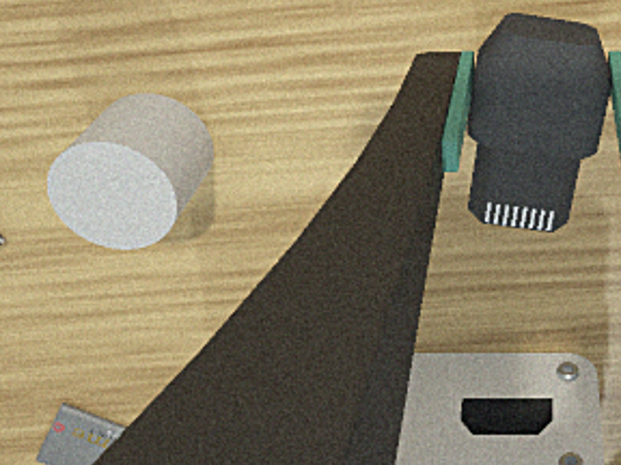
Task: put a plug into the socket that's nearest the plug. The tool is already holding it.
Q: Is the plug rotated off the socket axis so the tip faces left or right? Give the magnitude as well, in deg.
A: left, 9.4°
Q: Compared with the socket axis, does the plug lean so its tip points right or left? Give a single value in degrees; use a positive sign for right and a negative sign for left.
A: -9.4
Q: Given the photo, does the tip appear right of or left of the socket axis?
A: right
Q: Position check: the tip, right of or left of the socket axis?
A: right
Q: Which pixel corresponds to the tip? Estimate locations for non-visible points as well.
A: (517, 214)
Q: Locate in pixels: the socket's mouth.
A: (506, 416)
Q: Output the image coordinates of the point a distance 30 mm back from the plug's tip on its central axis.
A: (549, 40)
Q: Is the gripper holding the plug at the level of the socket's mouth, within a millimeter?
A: no
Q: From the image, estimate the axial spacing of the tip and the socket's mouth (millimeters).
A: 41 mm
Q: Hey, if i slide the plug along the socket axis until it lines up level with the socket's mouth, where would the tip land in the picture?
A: (521, 406)
